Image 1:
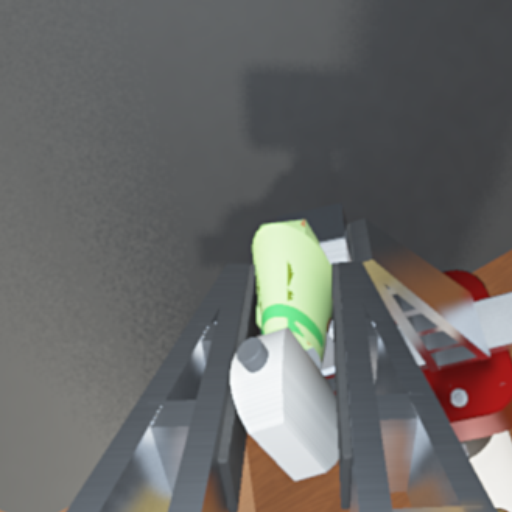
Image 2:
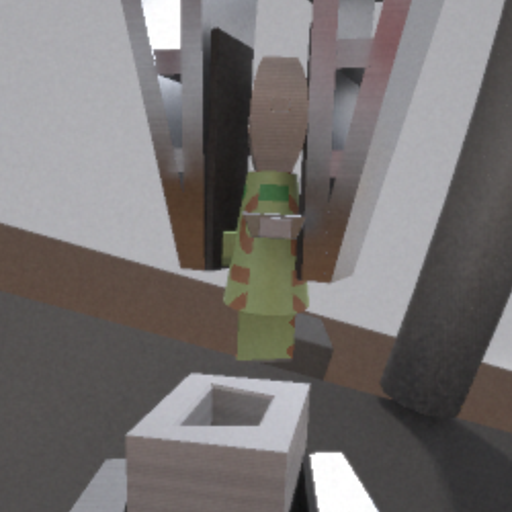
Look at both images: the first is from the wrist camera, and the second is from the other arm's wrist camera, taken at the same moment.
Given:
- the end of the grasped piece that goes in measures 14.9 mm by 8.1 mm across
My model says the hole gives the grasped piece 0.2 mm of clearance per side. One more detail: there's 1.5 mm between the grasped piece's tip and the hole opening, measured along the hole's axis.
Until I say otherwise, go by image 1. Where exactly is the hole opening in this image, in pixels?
x=321, y=313
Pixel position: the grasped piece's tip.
x=297, y=244
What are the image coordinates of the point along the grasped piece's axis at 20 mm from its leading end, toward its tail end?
x=294, y=323
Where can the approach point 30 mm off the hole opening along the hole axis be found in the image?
x=323, y=450
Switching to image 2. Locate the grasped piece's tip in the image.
x=263, y=352
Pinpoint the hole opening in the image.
x=230, y=405
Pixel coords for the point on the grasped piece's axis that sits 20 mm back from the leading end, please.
x=270, y=218
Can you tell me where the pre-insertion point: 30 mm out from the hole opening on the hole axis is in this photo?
x=239, y=142
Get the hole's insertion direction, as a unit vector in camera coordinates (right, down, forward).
[-0.04, 0.97, 0.24]
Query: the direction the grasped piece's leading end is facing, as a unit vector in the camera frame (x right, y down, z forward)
[-0.05, 0.97, 0.24]
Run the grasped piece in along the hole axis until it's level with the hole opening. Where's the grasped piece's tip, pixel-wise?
x=263, y=362
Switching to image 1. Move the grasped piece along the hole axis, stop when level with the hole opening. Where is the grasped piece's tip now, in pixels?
x=298, y=239
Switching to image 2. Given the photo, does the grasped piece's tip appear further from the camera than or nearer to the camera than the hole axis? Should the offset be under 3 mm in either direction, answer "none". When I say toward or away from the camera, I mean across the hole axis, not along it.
Further
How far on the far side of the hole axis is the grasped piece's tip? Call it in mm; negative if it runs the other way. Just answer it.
+21
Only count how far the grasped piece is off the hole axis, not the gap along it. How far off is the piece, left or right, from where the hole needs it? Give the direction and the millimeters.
4 mm right
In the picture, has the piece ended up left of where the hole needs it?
No
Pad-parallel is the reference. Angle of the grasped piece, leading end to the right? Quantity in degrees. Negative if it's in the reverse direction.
0.0
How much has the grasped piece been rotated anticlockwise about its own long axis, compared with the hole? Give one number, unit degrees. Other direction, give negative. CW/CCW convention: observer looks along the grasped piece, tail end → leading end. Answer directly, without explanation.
+11.7
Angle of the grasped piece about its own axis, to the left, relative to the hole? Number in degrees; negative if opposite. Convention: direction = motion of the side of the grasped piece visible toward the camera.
-11.7
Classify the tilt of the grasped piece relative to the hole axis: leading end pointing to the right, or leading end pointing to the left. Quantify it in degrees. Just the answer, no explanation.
0.4 deg left
